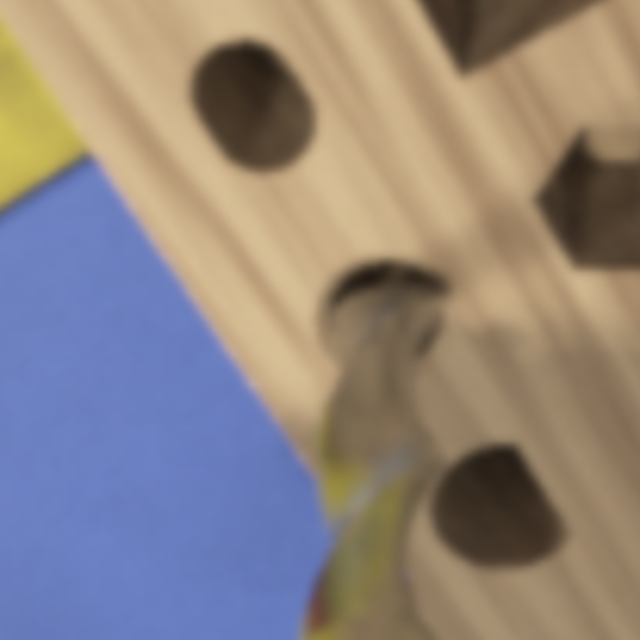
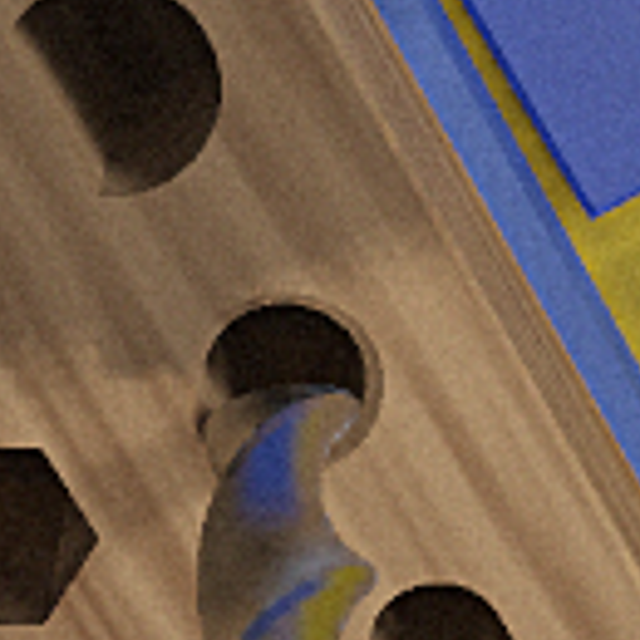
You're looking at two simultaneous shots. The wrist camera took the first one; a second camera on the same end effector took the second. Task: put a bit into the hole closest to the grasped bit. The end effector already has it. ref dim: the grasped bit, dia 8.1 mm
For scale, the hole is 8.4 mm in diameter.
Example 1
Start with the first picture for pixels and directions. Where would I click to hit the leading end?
(388, 309)
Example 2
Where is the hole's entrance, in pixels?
(387, 319)
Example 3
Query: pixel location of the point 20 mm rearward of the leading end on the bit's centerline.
(380, 467)
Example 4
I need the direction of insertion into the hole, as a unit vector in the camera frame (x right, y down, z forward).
[0.09, -0.62, 0.78]
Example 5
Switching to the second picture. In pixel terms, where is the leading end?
(282, 419)
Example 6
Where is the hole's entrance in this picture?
(284, 386)
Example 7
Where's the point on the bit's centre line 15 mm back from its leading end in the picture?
(285, 539)
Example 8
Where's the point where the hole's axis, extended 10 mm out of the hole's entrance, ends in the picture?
(283, 465)
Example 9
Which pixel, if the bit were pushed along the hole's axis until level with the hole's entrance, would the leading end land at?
(282, 410)
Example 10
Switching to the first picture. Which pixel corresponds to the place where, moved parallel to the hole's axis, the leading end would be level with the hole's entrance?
(388, 302)
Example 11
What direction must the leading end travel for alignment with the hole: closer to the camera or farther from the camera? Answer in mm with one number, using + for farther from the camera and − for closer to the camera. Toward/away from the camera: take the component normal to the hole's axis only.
1
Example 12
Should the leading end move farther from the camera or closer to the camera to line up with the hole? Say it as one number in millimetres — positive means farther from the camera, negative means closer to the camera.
1
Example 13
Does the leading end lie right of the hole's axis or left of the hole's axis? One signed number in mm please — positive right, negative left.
0
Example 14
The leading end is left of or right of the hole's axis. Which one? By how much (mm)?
0 mm
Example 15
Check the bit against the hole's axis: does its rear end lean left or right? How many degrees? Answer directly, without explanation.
1° left
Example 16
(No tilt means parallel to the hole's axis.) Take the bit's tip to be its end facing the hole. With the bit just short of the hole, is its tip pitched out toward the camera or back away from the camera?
Out toward the camera
